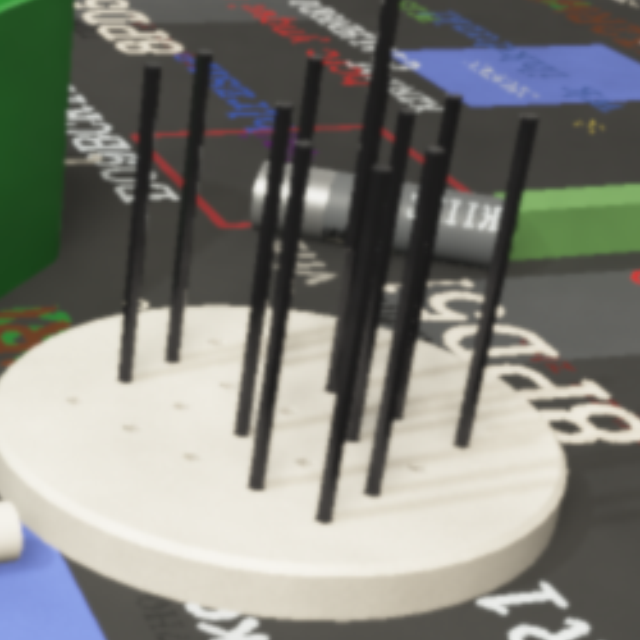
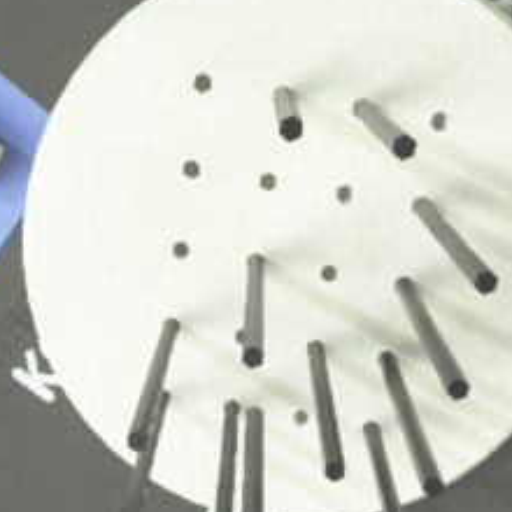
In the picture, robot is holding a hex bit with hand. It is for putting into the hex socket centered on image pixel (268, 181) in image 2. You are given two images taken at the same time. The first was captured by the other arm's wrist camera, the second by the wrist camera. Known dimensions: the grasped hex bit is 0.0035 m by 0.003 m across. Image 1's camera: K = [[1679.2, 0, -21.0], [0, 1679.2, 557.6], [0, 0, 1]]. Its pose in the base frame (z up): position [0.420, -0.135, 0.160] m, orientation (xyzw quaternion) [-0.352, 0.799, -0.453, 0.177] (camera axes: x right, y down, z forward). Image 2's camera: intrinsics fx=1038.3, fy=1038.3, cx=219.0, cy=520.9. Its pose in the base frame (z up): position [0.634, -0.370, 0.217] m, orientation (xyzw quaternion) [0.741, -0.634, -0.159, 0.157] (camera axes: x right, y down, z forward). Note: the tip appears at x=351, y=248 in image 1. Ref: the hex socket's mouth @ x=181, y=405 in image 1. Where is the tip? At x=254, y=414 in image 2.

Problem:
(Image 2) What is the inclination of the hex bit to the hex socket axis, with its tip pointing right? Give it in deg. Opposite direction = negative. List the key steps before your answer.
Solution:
Tip at x=254, y=414
30 mm back along its center line: x=253, y=487
If it were straight, that would be at x=253, y=487
The difference has a component of 0.0 px left
At about 7.09 px/mm, that's 0.0 / 7.09 = 0.0 mm
Its rear end leans asin(0.0 / 30) = 0° that way
Answer: 0

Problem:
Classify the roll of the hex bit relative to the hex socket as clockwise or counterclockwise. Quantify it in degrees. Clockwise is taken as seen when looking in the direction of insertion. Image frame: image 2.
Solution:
Unclear from this view: somewhere between 13° clockwise and 17° counterclockwise. A closer look or another angle would help.

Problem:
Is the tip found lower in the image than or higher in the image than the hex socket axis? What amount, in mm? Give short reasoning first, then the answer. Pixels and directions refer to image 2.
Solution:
Tip at x=254, y=414, hex socket at x=268, y=181
Gap along the axis ≈ 42.4 mm
Pushed straight in, it lands at x=255, y=343
Its miss has a component of 161.7 px toward the bottom of the picture
Scale that way ≈ 5.11 px/mm
Offset = 161.7 / 5.11 = 31.6 mm
Answer: Lower, 31.6 mm

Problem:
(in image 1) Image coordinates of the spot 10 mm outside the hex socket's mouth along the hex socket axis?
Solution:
x=186, y=360

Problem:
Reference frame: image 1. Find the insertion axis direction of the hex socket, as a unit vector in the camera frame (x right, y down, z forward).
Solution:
[-0.04, 0.85, 0.53]

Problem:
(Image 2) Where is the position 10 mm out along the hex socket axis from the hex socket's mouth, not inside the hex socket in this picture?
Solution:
x=268, y=189

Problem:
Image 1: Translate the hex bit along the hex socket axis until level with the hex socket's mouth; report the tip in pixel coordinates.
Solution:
x=317, y=459
